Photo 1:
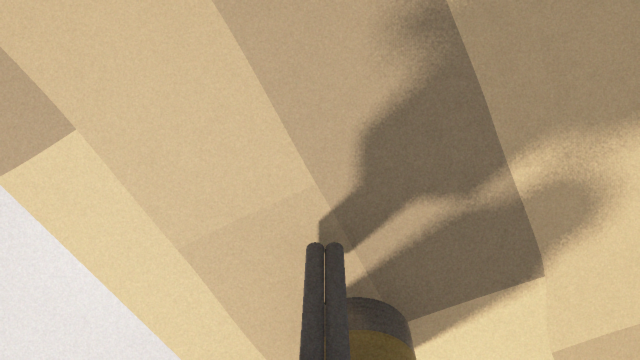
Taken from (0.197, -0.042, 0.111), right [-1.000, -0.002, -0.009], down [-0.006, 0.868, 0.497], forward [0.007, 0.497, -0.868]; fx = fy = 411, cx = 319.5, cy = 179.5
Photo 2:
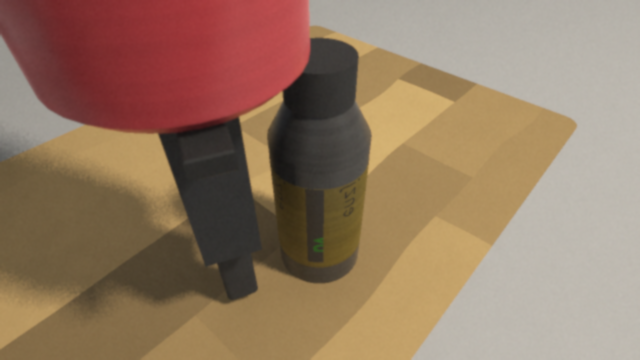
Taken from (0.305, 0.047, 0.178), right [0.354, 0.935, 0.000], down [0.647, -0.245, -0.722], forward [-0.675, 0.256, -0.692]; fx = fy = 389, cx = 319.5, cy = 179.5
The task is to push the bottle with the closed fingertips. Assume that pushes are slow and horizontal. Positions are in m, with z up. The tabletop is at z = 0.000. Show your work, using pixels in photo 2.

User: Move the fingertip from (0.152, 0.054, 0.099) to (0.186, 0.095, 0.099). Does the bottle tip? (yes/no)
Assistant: Center of mass: (319, 184)
Path: (202, 73) to (326, 95)
The push is 0.099 m up, and the edge of the base is 0.022 m past the center of mass.
Tipping takes table friction over about 0.2, and most tables have more.
Answer: yes
